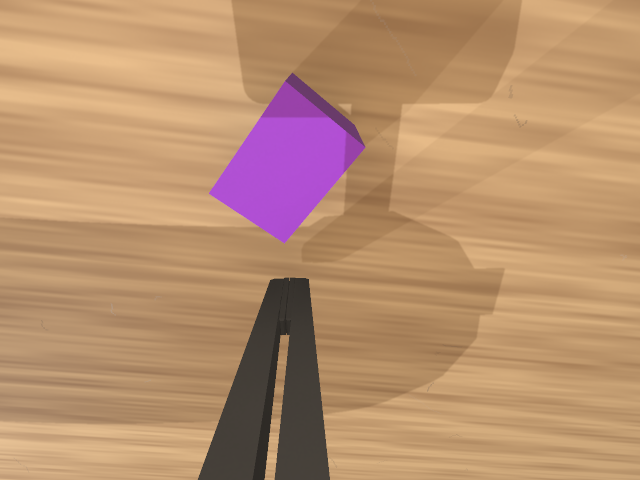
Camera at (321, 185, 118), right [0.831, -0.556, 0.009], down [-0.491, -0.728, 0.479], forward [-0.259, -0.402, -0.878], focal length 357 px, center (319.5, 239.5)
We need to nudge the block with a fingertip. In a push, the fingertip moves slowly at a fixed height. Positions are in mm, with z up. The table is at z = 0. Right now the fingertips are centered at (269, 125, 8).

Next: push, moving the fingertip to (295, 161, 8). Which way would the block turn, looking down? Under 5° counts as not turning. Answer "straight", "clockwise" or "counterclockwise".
straight
